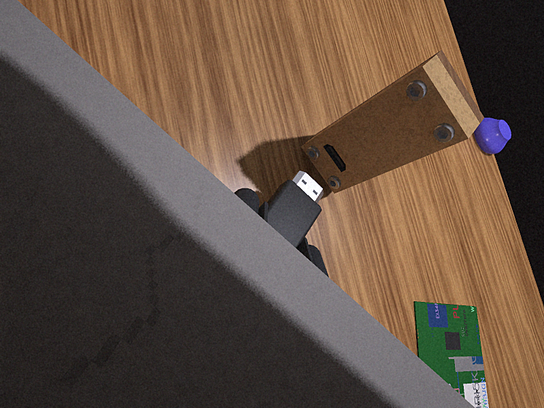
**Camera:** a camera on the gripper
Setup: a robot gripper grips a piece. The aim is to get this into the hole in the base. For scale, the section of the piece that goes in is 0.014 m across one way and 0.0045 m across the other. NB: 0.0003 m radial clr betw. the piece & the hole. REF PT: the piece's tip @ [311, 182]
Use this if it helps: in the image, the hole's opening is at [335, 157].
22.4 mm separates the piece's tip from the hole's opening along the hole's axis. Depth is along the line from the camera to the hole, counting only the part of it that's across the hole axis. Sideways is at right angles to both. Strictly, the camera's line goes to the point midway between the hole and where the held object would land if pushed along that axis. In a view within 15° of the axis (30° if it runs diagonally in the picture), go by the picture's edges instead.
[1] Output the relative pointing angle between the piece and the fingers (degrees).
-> 49°
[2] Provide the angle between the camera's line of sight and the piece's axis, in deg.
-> 53°
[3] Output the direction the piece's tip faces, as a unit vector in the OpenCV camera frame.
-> [0.52, -0.69, 0.50]
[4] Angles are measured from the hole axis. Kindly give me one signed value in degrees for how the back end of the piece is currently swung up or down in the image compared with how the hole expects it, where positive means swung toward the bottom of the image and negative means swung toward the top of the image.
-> +10°
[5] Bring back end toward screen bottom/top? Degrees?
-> Toward screen top, 10°
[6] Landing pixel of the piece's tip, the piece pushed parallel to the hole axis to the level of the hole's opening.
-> [340, 155]
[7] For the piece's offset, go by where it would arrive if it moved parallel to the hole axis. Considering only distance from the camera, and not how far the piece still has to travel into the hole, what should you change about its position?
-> Move it farther from the camera
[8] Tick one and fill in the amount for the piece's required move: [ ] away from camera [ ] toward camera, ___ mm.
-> Away from camera, 3 mm
